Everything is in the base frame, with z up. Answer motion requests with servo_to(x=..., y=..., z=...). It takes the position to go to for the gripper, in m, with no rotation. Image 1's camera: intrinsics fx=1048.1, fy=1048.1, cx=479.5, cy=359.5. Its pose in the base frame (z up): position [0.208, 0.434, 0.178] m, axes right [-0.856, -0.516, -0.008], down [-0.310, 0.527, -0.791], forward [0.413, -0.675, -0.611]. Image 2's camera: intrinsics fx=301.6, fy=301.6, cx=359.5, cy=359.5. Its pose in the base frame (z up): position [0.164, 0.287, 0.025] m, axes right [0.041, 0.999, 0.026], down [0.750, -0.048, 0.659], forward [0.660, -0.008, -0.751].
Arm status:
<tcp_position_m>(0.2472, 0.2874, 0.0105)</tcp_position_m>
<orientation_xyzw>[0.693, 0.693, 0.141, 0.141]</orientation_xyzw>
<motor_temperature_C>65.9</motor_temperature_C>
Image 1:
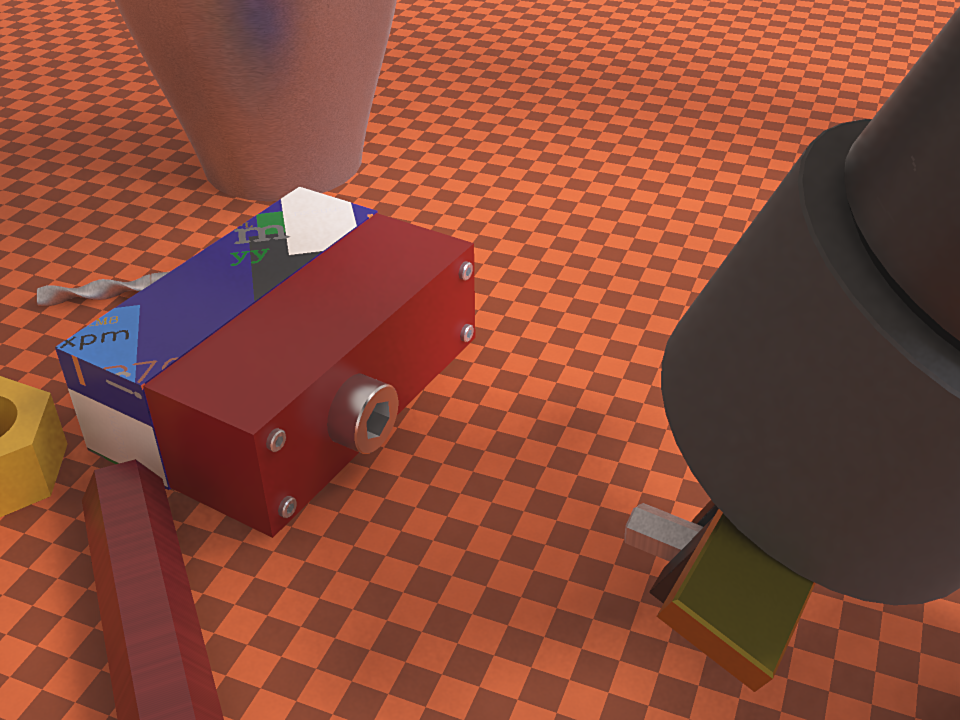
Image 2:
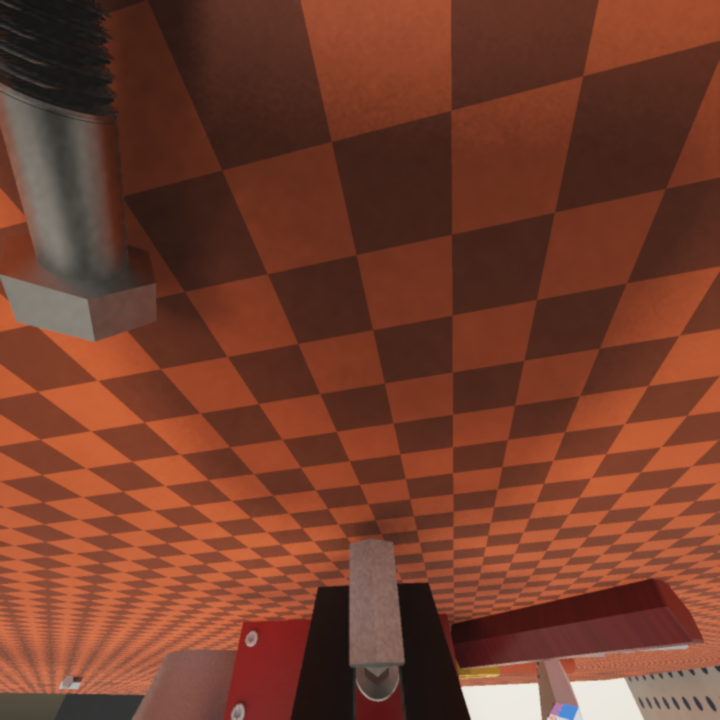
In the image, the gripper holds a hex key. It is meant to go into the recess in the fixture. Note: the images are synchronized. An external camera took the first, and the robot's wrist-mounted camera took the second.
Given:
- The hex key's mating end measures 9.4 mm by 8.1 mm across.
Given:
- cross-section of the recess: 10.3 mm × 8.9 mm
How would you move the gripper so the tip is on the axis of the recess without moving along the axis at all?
servo_to(x=0.2472, y=0.2873, z=0.0099)
